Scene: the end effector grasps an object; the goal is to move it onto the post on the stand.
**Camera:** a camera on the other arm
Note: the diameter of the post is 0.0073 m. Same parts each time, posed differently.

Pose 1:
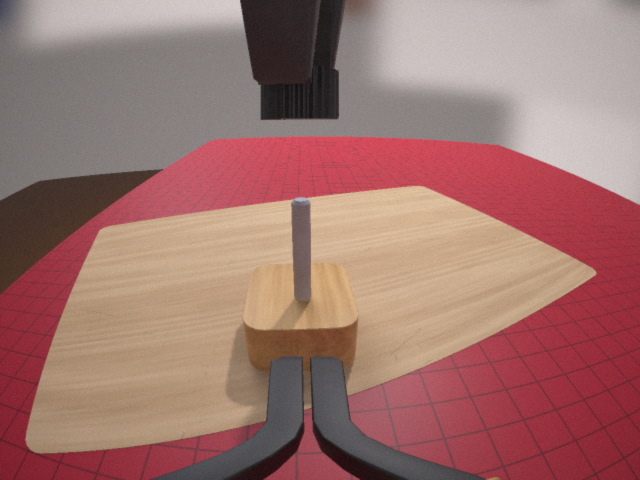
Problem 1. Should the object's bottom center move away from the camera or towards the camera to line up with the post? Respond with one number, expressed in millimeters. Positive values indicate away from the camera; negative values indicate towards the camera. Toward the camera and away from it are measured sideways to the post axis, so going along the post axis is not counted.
+5.2
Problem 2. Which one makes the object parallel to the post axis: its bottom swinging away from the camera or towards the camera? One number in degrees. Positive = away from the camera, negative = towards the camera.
+5
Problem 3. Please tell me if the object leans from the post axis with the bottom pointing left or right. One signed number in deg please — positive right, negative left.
0

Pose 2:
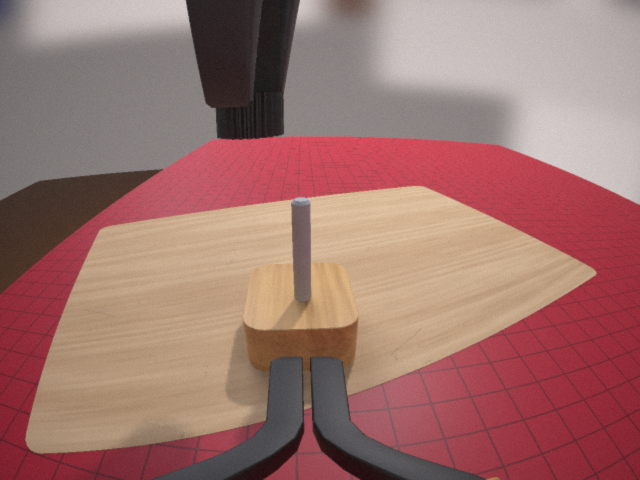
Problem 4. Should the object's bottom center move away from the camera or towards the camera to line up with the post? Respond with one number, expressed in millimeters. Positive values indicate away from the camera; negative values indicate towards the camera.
-12.8
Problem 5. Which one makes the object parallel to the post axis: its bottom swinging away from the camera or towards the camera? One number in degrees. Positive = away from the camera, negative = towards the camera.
0
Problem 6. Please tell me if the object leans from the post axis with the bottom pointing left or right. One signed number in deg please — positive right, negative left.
0

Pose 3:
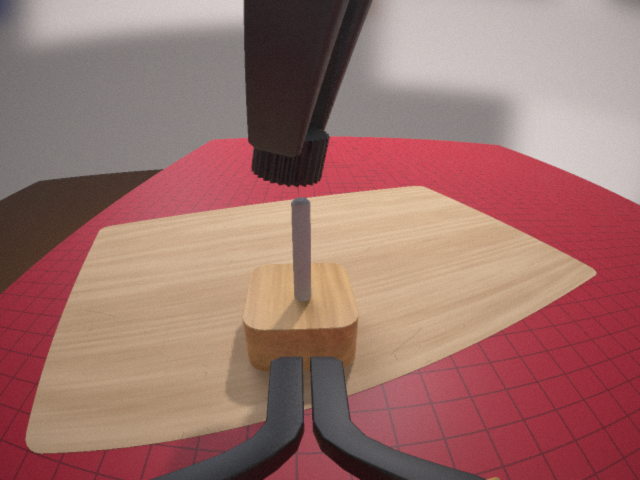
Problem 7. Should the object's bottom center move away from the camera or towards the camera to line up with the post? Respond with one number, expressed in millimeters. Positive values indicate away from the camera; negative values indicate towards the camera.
-2.1
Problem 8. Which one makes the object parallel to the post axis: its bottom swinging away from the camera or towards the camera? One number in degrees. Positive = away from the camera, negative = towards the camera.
-8
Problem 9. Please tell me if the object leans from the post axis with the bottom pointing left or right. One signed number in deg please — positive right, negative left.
-10

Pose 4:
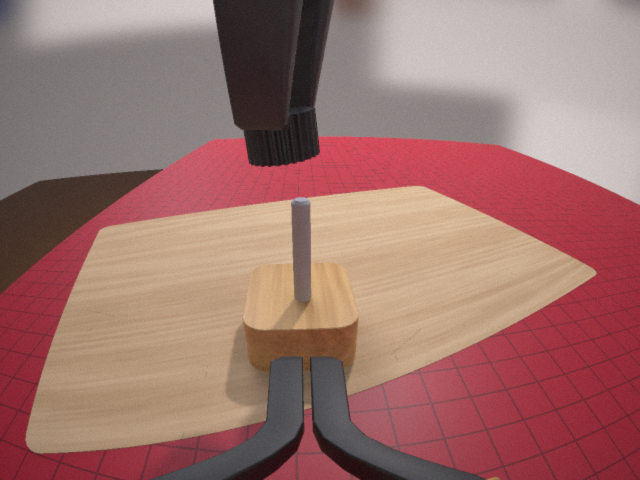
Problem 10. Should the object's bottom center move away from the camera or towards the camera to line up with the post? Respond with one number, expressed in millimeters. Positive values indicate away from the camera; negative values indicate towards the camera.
-2.0
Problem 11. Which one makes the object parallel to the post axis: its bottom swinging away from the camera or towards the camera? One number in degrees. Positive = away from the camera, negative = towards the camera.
-3
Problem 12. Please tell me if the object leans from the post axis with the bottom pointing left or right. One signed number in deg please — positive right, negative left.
+7

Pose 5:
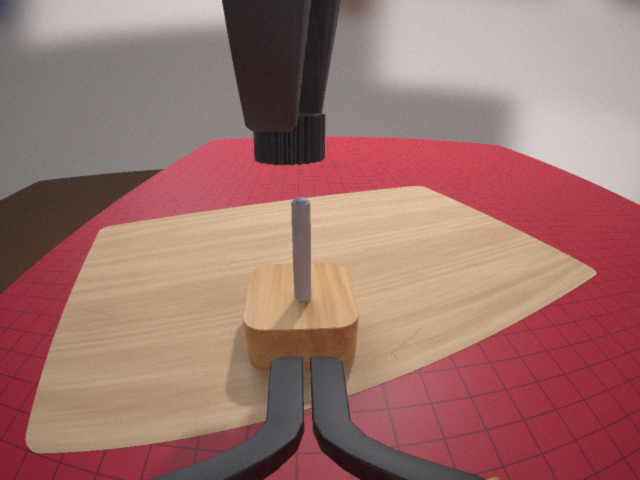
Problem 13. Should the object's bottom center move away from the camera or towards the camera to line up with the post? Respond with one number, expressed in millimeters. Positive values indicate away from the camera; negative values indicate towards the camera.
-4.1
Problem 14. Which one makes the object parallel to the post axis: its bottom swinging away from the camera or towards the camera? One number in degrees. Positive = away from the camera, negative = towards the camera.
0
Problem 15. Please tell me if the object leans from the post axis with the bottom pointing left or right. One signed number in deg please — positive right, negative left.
0

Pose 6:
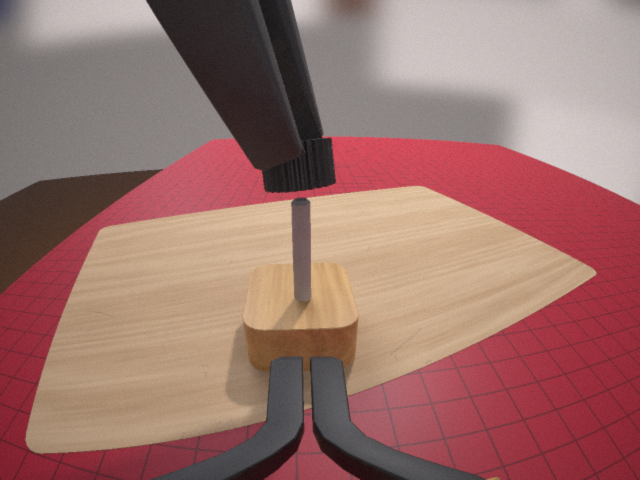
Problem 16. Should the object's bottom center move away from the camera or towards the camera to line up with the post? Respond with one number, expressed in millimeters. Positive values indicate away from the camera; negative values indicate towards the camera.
+1.3
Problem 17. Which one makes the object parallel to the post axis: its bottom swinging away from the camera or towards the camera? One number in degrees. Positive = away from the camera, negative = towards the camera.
+8
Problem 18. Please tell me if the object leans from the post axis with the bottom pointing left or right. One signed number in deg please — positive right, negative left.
+6

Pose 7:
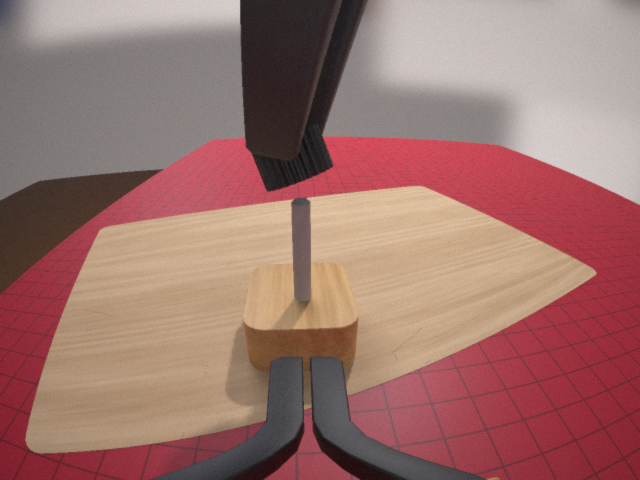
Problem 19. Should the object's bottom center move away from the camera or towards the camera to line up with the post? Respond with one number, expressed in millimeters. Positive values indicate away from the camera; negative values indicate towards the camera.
-0.1
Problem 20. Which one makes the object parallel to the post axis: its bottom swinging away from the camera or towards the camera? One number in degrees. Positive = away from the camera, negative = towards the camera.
+8
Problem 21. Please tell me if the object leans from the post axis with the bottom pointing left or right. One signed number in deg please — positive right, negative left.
+20

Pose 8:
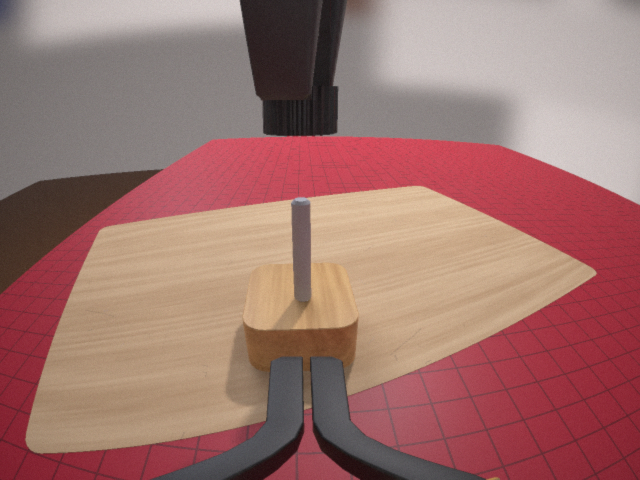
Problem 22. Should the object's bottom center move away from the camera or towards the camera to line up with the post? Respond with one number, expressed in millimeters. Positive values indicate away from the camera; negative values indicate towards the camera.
0.0
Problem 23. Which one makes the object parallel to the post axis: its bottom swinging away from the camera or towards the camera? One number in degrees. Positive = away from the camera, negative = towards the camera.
0
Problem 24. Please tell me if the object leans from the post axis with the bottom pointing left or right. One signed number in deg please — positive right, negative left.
0
